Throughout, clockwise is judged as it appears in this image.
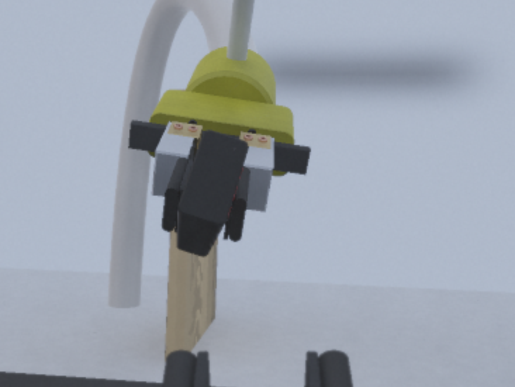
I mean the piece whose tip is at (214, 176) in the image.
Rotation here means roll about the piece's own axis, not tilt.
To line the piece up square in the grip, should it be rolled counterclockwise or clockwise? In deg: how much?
counterclockwise, 8°
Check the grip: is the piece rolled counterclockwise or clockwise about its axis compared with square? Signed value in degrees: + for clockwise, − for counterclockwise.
+8
